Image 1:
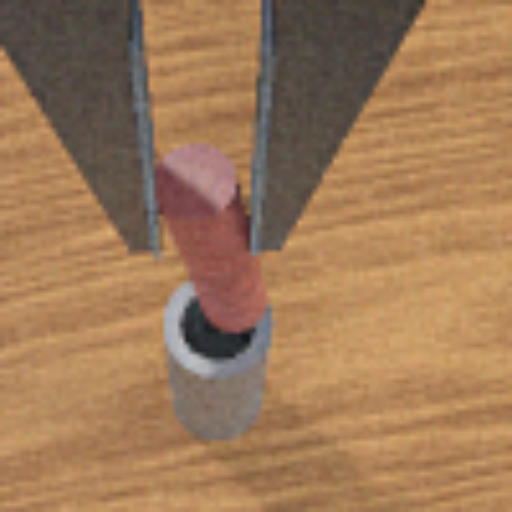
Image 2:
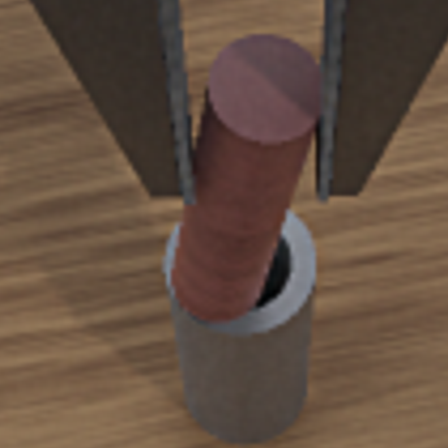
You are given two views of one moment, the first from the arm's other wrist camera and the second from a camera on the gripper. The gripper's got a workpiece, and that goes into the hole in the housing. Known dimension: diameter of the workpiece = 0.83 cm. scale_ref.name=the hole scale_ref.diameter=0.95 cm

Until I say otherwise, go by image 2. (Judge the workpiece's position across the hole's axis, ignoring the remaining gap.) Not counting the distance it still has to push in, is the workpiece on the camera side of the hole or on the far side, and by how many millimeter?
On the camera side, 2.4 mm.
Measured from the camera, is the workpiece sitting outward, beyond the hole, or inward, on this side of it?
Inward
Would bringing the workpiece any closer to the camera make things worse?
Yes
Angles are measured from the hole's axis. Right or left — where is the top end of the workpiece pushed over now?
It is pushed over to the right.
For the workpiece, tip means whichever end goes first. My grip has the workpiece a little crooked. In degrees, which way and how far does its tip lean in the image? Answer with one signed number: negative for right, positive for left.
7°
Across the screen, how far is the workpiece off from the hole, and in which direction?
2.2 mm to the left
